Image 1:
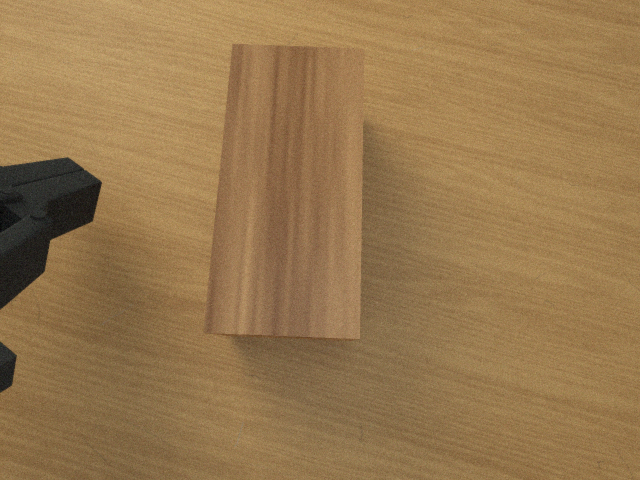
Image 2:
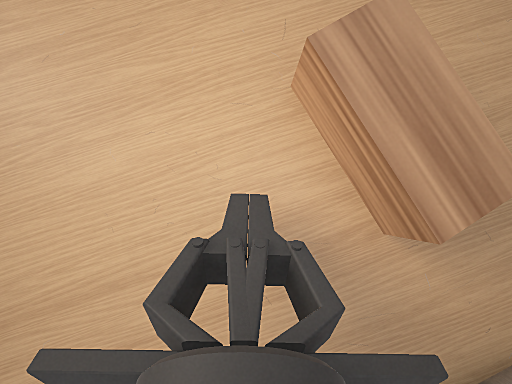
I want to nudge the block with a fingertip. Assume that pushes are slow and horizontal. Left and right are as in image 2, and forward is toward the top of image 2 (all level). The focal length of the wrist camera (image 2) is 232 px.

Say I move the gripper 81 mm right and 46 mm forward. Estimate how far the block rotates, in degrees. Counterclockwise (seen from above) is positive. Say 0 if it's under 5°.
0
